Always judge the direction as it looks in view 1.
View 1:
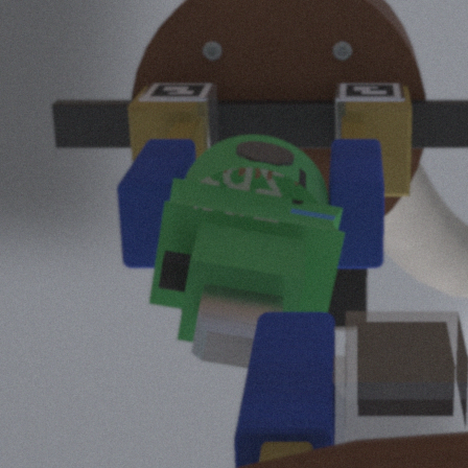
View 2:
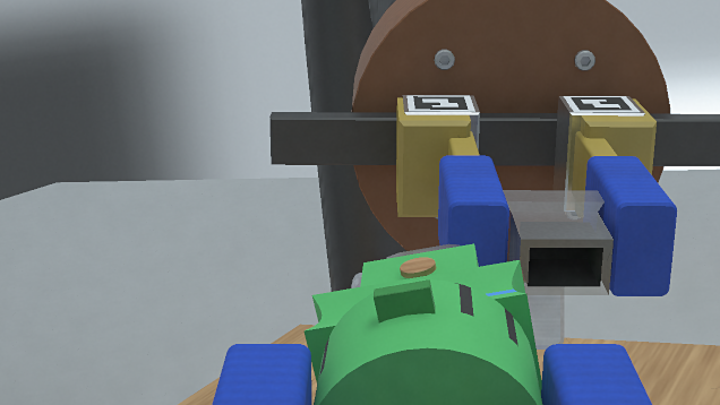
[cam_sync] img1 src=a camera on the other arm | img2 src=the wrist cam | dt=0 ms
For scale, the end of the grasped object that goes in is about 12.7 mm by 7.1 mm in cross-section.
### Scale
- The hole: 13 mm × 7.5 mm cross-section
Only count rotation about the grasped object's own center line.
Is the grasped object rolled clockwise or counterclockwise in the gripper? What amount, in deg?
clockwise, 12°
